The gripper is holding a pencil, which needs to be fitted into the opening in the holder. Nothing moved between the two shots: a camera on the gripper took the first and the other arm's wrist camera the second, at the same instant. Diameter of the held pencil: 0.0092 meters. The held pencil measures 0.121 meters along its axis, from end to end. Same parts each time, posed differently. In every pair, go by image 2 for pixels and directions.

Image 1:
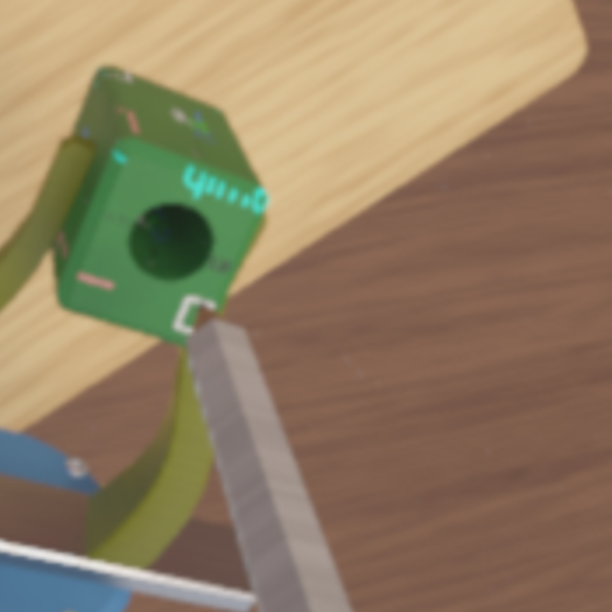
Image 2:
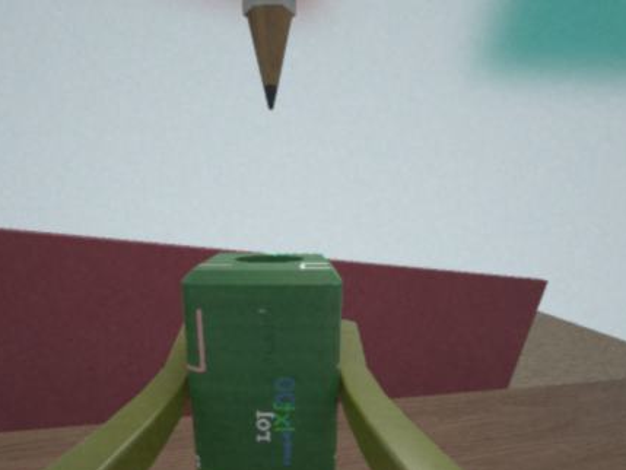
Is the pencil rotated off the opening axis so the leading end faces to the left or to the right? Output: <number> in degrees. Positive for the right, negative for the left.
0
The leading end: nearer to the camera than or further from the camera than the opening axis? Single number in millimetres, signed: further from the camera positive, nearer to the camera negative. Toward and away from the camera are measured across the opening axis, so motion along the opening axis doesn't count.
1.5
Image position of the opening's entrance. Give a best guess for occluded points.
x=269, y=258

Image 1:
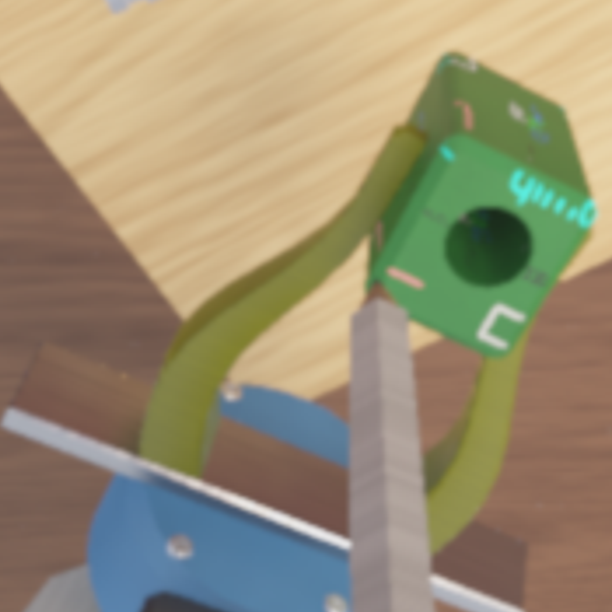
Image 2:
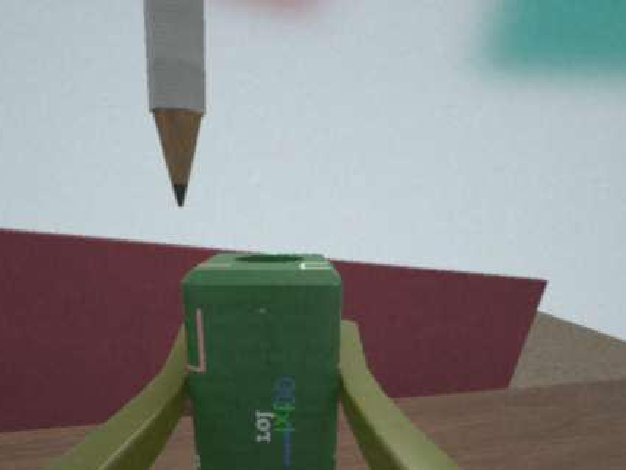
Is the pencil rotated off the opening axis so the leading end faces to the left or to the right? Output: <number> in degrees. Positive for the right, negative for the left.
-3
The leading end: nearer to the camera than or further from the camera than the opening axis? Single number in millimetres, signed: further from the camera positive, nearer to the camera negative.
-6.4
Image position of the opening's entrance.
x=269, y=258

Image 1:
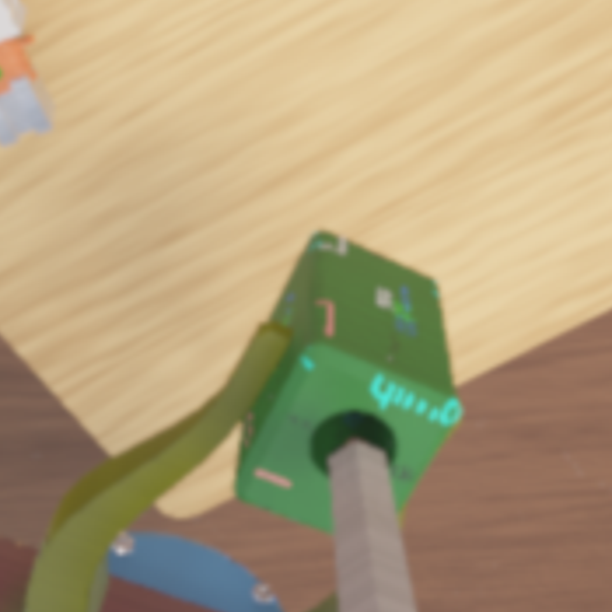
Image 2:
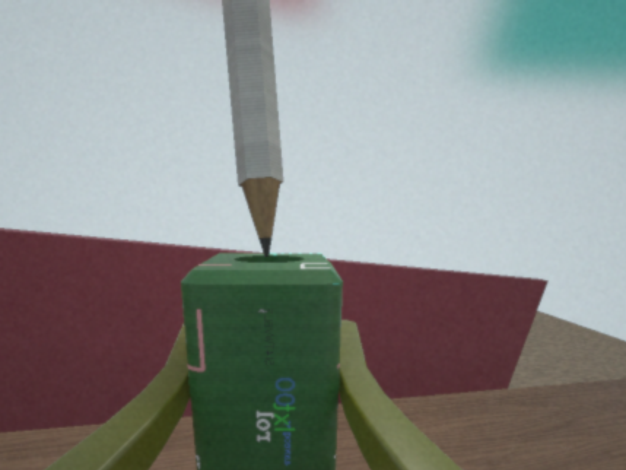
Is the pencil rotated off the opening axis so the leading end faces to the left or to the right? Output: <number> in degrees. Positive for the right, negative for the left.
4
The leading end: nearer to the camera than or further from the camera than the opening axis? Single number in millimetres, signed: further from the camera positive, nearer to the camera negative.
1.5
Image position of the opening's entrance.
x=269, y=258

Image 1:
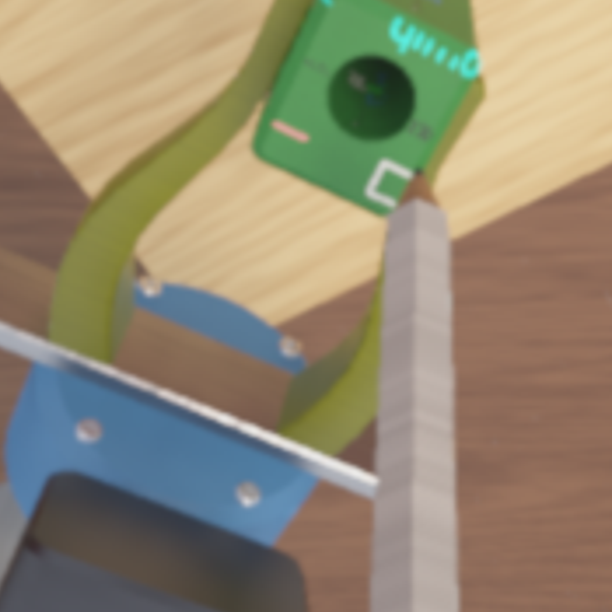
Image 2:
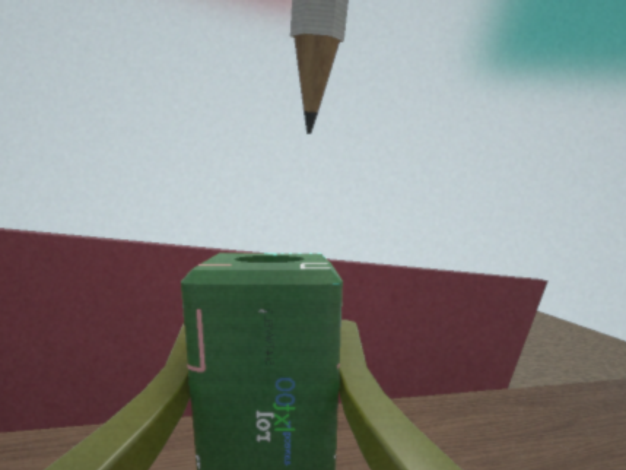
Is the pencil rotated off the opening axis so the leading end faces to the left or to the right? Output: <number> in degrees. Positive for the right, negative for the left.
-4
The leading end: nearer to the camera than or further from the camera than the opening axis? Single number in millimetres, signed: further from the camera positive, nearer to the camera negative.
0.9
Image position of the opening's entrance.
x=269, y=258
